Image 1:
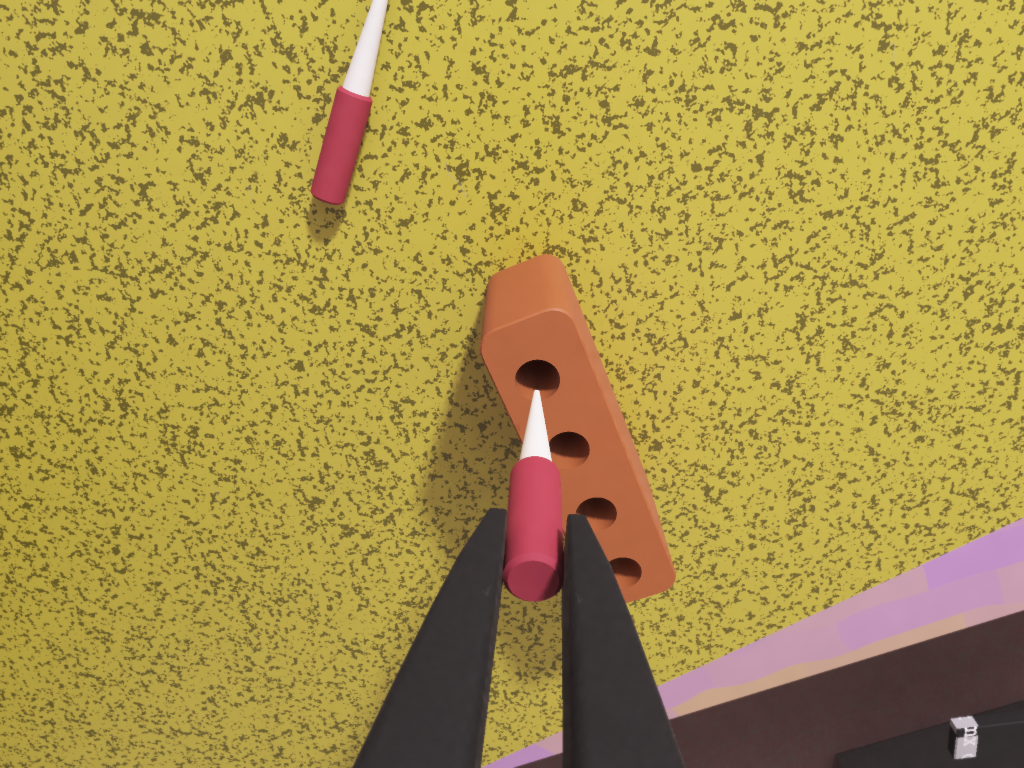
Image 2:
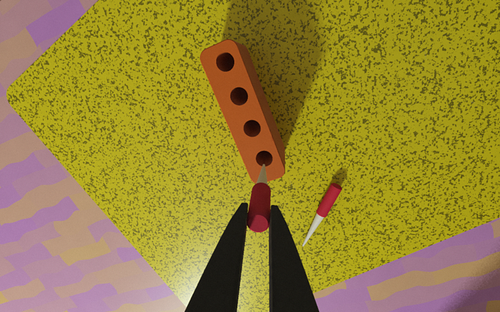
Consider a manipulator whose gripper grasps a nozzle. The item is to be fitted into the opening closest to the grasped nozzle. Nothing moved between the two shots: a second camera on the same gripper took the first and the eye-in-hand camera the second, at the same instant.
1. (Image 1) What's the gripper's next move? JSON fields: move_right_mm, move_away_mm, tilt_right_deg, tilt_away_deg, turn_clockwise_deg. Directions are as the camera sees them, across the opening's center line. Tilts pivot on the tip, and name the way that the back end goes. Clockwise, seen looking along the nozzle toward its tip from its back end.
{"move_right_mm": 0.4, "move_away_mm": 1.4, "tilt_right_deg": 2, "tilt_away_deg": 0, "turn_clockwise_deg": 0}
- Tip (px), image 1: (536, 392)
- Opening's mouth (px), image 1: (537, 380)
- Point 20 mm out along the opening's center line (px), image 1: (539, 411)
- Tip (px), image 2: (263, 165)
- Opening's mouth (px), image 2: (264, 158)
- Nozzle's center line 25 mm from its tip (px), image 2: (262, 178)
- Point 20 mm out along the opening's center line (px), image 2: (262, 167)
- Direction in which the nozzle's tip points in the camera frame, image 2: [0.08, -0.32, 0.94]
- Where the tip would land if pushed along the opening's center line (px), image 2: (264, 160)
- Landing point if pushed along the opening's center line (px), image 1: (535, 376)
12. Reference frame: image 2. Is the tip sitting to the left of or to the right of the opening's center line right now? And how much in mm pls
0.7 mm right
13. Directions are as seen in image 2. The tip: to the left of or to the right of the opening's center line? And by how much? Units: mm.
0.7 mm right
